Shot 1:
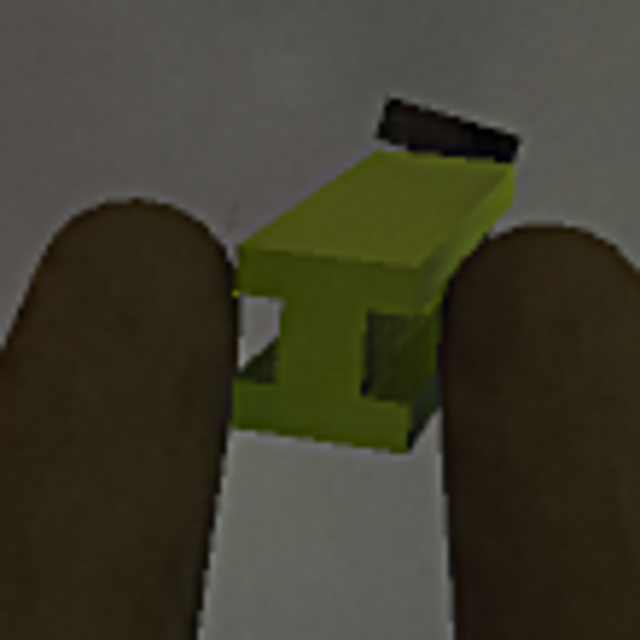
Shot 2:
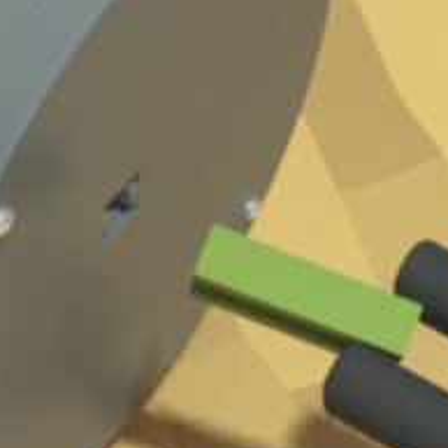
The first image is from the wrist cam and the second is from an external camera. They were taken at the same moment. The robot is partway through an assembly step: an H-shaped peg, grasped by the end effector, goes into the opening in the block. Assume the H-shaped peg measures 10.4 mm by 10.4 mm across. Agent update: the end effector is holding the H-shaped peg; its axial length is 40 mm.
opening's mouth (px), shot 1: (434, 180)
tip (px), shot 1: (442, 225)
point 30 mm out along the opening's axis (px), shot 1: (446, 324)
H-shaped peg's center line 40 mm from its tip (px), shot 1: (321, 348)
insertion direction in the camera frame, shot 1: [0.10, -0.17, 0.98]
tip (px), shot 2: (201, 260)
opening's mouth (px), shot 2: (120, 209)
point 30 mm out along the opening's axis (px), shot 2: (259, 286)
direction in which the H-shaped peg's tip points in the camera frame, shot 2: [-0.93, -0.36, 0.10]
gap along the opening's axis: 17.3 mm
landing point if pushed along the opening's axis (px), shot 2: (122, 216)
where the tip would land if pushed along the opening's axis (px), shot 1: (435, 152)
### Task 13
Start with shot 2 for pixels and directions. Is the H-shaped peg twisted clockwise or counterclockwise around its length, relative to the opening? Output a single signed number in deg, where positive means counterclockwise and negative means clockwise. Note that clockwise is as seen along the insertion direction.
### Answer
14.4
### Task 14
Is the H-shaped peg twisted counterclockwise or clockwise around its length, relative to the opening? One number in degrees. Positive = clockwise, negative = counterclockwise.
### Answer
-14.4
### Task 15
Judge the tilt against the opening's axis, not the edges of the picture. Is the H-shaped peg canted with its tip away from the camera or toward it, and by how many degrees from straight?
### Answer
Tip toward the camera, 13.5°
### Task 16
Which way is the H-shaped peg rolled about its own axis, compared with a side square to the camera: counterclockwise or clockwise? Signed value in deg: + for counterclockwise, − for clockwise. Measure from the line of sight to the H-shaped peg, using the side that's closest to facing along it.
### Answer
-23.6
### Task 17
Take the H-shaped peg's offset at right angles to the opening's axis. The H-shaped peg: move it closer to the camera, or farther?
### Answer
Closer
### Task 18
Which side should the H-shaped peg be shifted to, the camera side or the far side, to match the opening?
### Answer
The camera side, 2.3 mm.
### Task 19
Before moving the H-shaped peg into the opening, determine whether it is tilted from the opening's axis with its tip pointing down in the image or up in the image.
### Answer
down
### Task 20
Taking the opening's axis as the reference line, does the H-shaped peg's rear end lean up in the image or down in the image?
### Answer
up
